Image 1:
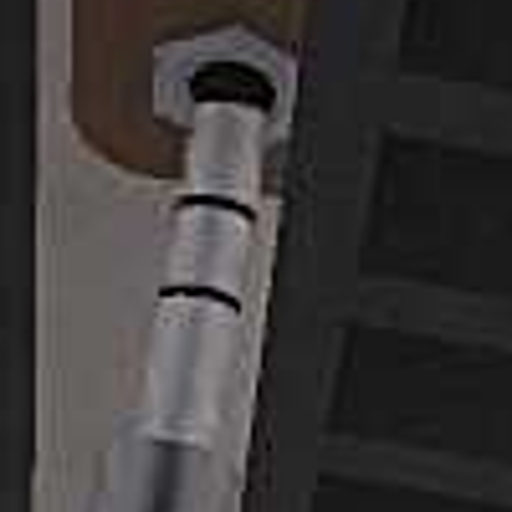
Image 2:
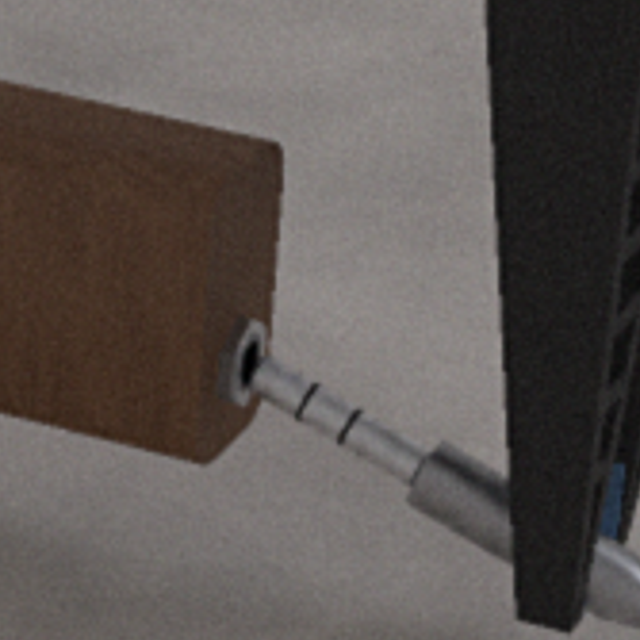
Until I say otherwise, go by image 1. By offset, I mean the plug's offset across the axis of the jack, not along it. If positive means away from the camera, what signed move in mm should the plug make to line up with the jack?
-1.1 mm
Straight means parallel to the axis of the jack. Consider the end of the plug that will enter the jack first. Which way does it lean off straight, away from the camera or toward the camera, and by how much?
Toward the camera, 19°
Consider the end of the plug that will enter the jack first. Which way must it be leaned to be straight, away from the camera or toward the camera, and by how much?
Away from the camera, 19°
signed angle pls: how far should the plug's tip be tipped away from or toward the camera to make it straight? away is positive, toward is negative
+19°
